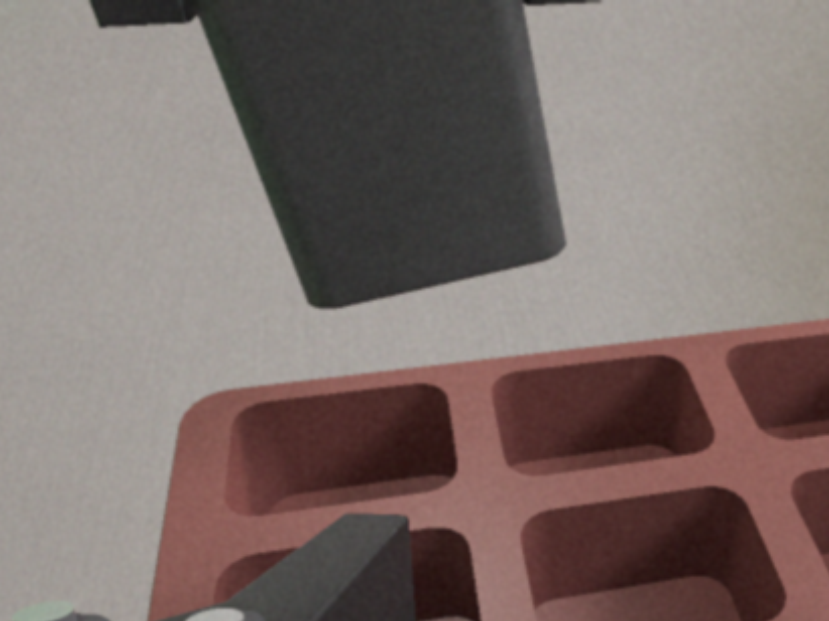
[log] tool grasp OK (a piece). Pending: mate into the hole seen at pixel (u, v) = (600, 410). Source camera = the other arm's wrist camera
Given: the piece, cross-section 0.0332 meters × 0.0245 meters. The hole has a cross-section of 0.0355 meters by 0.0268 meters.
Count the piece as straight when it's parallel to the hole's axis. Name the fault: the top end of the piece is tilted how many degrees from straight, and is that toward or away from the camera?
9 degrees away from the camera

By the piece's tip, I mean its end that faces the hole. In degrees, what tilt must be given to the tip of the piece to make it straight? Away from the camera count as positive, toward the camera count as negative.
+9°

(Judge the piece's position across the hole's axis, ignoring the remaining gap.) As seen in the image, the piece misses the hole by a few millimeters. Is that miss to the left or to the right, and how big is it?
To the left, 23 mm

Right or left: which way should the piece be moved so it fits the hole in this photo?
right

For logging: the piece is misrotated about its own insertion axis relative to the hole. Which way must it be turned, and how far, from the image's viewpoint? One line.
clockwise 2 degrees

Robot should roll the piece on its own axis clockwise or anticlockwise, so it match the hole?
clockwise

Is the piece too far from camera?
No

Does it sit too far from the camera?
No.

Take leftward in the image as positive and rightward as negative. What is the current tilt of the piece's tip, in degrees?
-8°

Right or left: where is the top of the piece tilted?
left

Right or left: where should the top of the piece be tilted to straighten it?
right
